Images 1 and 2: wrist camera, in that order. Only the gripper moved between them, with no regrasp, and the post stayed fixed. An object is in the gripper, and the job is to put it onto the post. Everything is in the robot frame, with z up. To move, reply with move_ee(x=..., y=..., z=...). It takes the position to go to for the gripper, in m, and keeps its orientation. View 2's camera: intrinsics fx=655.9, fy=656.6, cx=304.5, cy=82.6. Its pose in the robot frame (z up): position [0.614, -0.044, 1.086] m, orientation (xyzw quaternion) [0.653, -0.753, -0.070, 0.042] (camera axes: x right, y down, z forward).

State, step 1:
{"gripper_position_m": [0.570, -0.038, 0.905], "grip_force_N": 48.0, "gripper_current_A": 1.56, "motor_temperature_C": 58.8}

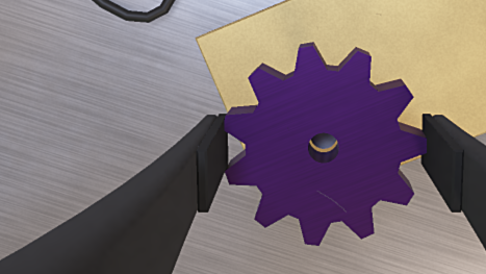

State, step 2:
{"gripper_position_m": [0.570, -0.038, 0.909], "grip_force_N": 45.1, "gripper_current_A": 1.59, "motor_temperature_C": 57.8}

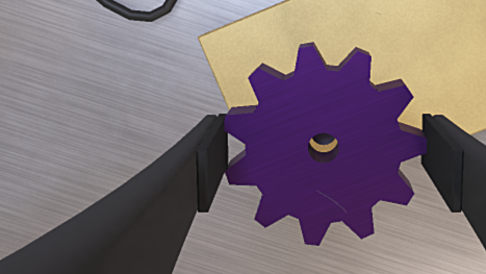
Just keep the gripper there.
move_ee(x=0.570, y=-0.038, z=0.909)
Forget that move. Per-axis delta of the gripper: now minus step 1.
[0.000, 0.000, 0.004]
